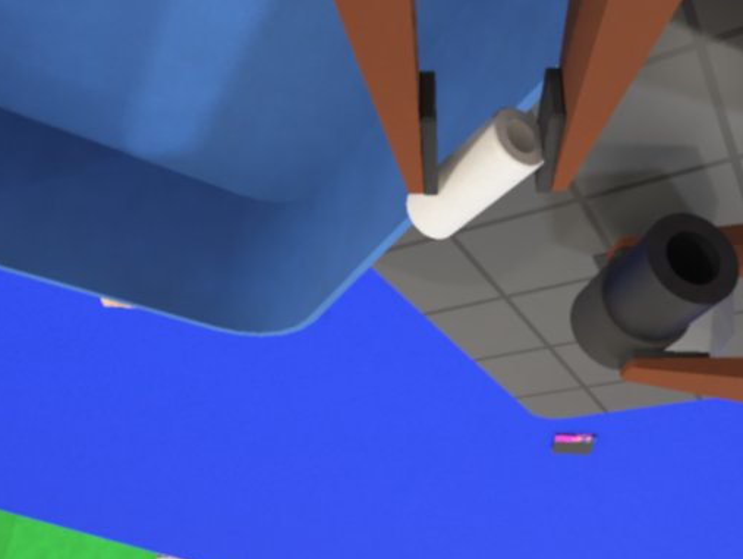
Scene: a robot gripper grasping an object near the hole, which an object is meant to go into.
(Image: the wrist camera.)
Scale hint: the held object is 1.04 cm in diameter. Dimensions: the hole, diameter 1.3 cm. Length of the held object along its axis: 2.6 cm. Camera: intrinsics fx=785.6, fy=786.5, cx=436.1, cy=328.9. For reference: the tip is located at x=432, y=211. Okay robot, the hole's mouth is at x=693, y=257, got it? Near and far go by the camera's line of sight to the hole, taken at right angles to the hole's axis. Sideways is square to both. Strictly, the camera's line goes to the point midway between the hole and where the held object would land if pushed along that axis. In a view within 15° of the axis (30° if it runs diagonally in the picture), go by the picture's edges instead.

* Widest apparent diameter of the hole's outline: 61 px
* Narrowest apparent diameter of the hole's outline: 47 px
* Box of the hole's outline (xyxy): [665, 231, 720, 285]
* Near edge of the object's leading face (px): x=417, y=227
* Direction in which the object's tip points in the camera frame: [-0.52, 0.32, 0.79]
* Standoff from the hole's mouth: 17.7 mm
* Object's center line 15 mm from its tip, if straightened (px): x=453, y=163
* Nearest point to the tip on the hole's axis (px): x=740, y=217
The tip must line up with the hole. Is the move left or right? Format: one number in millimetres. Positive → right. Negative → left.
44.7
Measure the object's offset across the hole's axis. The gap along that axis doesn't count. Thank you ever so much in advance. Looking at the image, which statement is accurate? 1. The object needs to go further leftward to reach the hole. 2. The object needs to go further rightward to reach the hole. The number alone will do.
2
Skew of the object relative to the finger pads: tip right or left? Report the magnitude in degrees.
32.5° left
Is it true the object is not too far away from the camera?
Yes
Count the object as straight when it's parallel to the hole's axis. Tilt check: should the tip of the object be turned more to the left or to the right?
right
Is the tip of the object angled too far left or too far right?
Too far left
